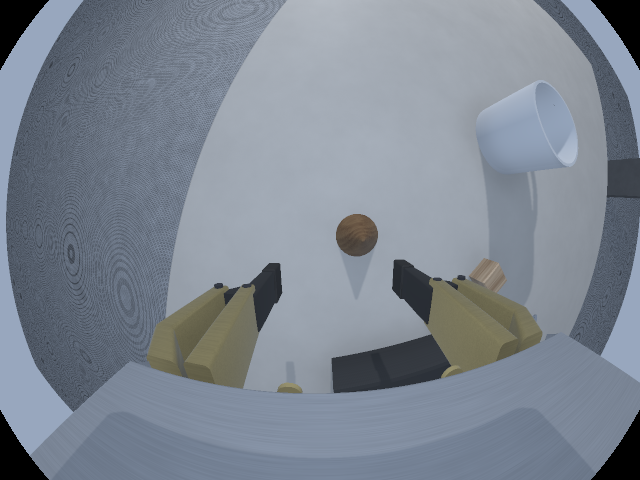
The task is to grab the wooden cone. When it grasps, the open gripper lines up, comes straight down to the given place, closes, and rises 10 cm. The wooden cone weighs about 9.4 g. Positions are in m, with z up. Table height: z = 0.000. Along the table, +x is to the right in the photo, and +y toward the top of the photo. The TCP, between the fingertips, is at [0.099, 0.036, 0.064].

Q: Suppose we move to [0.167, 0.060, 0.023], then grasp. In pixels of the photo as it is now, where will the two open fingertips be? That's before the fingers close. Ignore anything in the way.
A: [367, 236] and [446, 235]

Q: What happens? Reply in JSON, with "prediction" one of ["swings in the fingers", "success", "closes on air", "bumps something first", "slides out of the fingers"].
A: {"prediction": "bumps something first"}

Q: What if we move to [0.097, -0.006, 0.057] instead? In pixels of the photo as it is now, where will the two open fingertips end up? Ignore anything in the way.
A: [282, 325] and [382, 322]

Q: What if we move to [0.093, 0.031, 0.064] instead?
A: [272, 284] and [383, 281]

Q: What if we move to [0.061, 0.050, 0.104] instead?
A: [202, 272] and [346, 271]

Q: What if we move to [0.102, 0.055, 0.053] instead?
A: [286, 248] and [393, 246]

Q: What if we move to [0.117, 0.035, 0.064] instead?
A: [305, 279] and [414, 274]

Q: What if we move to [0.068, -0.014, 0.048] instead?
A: [251, 326] and [345, 327]

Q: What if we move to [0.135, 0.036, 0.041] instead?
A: [331, 270] and [423, 266]
